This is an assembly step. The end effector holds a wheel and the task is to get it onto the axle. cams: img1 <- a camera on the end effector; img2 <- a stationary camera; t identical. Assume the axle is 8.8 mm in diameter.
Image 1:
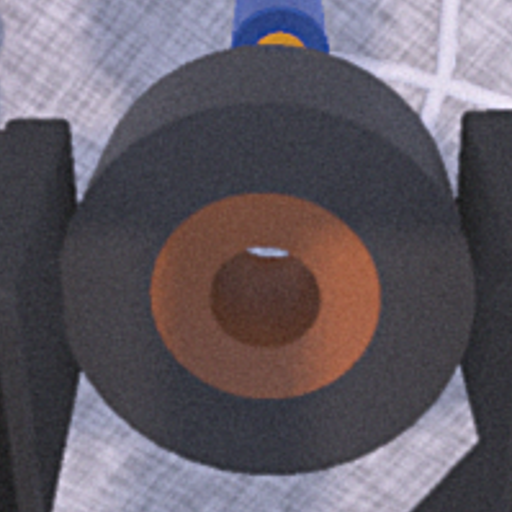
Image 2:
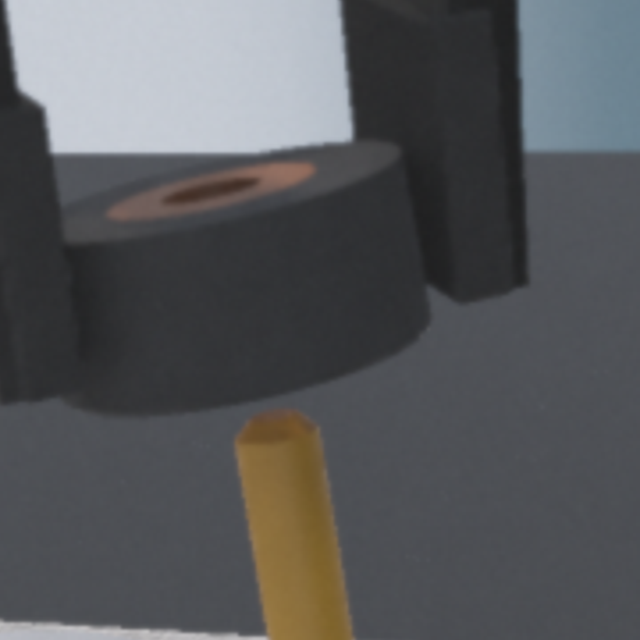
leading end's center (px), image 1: (271, 212)
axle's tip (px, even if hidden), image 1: (284, 204)
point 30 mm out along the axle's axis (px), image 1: (288, 355)
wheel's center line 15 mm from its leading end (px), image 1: (266, 283)
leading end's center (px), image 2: (246, 362)
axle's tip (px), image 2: (273, 415)
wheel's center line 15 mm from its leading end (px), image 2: (216, 218)
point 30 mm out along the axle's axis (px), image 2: (225, 123)
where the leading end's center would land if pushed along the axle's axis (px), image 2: (255, 415)
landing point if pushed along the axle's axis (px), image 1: (271, 190)
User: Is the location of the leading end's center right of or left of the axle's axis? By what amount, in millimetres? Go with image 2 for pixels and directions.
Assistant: left, 1.9 mm
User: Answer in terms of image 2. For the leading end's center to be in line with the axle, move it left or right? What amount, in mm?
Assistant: right, 1.9 mm
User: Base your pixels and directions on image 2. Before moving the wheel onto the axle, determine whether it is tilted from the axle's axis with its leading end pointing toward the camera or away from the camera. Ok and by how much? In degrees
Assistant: away, 0.5 degrees
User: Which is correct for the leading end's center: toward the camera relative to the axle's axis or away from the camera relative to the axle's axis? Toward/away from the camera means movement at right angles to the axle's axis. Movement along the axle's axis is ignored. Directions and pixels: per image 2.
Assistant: away
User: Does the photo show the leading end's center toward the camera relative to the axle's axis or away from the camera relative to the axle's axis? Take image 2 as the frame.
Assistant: away
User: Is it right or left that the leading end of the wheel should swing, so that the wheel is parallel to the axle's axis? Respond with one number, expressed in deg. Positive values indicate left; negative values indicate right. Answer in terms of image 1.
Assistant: 2.2
